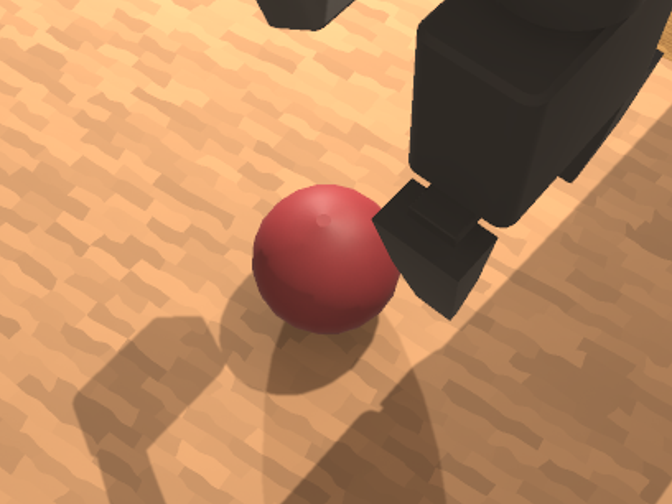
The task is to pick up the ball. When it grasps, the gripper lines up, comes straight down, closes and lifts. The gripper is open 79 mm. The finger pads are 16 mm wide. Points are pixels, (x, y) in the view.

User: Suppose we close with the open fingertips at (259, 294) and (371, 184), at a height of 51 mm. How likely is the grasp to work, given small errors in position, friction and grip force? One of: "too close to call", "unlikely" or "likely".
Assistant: too close to call
